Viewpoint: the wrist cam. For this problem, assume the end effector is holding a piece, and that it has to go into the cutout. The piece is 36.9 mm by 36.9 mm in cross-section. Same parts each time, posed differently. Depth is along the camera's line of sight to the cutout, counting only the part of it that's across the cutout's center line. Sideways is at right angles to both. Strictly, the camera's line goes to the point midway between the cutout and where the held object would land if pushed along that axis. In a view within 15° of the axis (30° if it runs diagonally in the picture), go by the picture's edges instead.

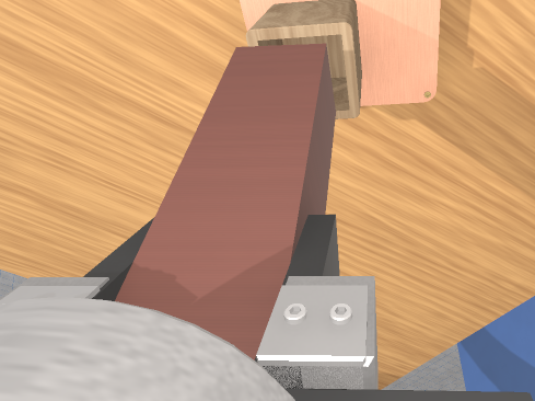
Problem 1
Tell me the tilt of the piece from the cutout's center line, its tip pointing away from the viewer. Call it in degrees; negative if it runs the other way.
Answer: -11.4

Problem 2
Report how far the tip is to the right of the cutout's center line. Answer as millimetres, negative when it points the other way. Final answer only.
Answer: -5.8

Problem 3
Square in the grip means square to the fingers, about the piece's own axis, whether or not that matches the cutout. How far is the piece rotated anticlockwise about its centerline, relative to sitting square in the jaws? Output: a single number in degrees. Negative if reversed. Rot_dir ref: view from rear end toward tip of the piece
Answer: 0.1

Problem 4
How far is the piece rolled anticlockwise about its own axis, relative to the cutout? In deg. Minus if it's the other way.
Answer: -1.7

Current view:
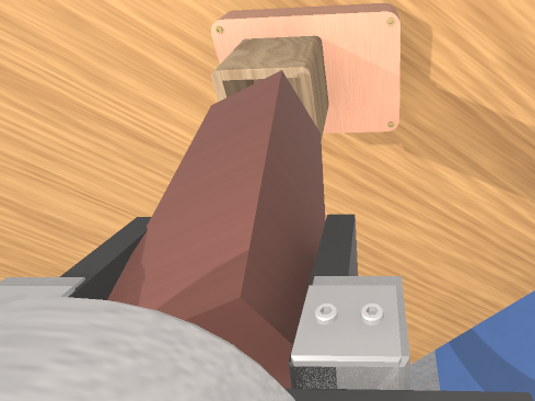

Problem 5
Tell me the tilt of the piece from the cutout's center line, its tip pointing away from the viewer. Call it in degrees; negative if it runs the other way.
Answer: 6.1

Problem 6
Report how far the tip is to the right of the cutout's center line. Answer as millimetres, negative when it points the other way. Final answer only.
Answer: 1.2

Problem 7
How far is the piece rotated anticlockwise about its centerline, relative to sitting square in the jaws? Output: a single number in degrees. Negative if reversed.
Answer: 21.5

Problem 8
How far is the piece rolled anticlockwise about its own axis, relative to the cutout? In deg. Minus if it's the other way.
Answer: 21.4

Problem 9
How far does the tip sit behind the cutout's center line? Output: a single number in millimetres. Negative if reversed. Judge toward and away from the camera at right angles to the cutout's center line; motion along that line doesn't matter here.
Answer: -2.7
